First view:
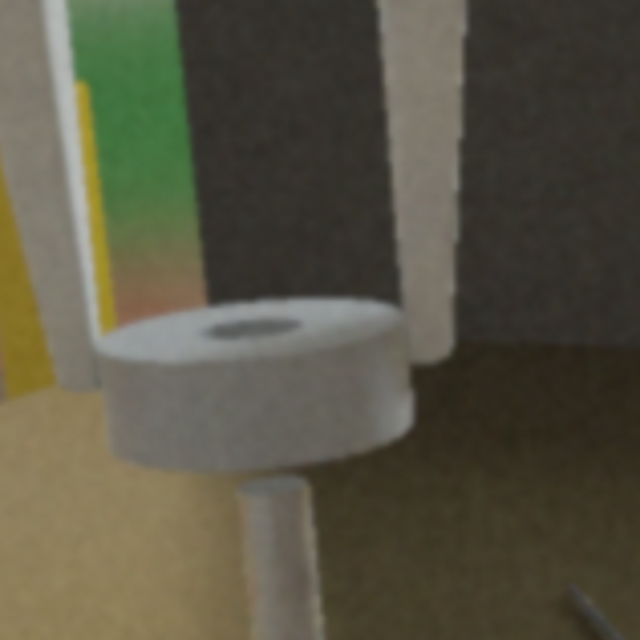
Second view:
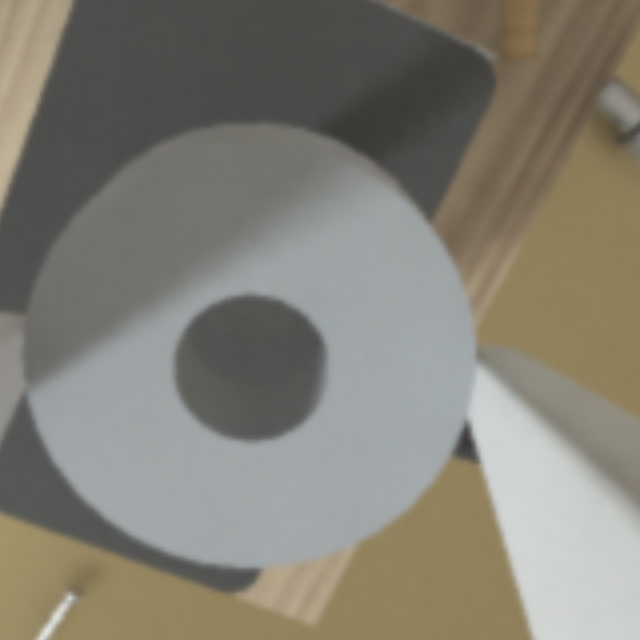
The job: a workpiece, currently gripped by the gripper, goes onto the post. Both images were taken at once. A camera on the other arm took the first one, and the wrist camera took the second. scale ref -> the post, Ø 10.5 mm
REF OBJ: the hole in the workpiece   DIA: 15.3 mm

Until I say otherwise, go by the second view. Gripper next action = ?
It's lined up and straight, so push it straight on.
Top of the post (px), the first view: (272, 485)
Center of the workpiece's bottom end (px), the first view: (260, 433)
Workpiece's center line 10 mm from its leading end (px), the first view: (253, 365)
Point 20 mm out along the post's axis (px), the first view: (259, 351)
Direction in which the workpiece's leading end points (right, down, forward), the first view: [0.09, 0.95, 0.31]
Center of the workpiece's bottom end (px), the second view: (255, 323)
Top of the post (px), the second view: (247, 303)
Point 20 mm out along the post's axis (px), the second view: (242, 358)
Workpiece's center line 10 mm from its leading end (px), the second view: (253, 352)
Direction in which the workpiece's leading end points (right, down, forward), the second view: [-0.04, -0.33, 0.94]
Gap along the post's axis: 8.0 mm
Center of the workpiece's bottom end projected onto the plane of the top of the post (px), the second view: (256, 303)
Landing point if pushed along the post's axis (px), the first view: (265, 486)
